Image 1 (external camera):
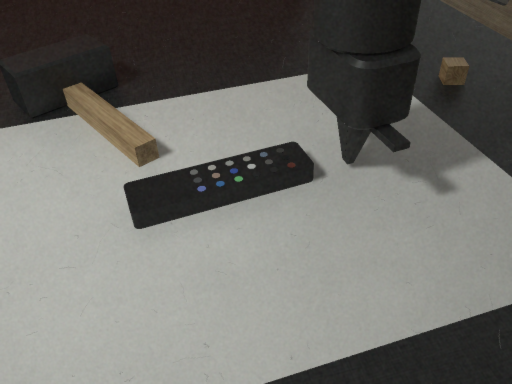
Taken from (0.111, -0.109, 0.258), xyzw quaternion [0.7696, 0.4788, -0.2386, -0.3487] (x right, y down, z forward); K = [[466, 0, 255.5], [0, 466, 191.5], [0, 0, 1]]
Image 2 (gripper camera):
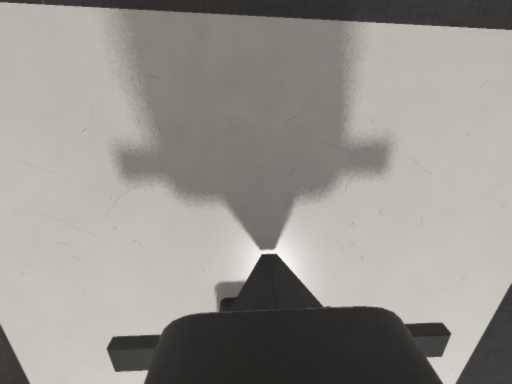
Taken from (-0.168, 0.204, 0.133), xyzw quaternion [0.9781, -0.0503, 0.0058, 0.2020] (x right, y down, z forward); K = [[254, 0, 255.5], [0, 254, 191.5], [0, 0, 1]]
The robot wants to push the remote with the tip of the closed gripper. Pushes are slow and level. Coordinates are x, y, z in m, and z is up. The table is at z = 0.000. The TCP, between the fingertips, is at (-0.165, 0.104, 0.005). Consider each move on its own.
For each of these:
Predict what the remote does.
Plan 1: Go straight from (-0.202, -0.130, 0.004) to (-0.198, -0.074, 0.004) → It slides along with almost no turn.
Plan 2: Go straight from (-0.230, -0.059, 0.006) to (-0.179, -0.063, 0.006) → It slides, and turns counterclockwise by about 25° (seen from above).
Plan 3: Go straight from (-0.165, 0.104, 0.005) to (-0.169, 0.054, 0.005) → It slides along with almost no turn.
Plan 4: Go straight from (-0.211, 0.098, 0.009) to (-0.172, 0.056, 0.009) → It slides, and turns clockwise by about 10° (seen from above).
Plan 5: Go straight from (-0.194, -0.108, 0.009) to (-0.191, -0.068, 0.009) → It slides along with almost no turn.
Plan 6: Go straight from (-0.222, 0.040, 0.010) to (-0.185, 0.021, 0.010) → It slides, and turns clockwise by about 15° (seen from above).
